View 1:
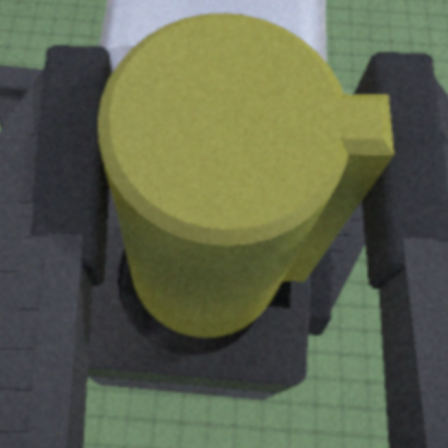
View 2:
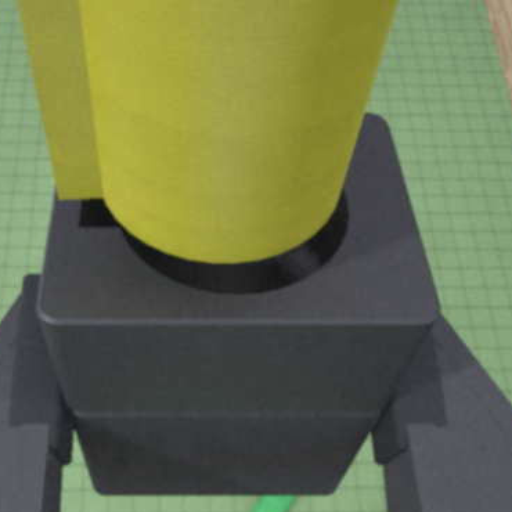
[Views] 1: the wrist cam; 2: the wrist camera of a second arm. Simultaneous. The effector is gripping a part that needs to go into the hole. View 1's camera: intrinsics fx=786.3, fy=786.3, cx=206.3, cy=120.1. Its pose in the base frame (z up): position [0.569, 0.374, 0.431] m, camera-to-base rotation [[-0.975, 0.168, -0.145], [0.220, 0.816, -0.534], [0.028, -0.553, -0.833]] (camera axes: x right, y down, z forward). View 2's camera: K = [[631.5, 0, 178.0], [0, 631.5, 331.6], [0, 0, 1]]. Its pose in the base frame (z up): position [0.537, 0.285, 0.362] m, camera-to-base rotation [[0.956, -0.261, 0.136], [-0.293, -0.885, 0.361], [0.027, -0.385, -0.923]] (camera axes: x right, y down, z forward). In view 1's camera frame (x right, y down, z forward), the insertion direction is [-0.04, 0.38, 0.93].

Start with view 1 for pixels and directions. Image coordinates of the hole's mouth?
[193, 276]

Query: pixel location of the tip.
[205, 262]

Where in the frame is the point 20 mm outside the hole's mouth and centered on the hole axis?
[196, 251]

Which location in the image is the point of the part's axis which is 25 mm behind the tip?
[211, 220]

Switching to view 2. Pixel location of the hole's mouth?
[232, 202]

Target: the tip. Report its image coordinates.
[218, 177]

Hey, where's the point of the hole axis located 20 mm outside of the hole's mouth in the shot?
[248, 35]

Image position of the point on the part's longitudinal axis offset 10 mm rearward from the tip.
[225, 96]

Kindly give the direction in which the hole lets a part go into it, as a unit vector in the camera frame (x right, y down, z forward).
[0.00, 0.56, 0.83]

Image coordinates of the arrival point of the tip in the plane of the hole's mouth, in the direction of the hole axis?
[216, 212]

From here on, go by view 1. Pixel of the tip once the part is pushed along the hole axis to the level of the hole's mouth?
[204, 268]

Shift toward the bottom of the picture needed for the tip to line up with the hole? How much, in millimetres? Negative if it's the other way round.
1

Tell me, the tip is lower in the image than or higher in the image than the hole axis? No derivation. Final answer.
Higher

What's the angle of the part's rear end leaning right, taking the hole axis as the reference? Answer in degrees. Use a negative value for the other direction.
-0.3

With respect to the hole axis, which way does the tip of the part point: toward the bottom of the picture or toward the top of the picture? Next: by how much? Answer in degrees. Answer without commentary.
1.3° down

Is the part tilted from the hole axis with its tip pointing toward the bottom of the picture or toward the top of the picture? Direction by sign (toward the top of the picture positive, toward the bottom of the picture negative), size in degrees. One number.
-1.3

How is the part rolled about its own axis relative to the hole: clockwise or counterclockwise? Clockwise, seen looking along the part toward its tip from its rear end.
Counterclockwise

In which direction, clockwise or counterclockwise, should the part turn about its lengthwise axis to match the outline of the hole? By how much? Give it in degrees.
4.5° clockwise
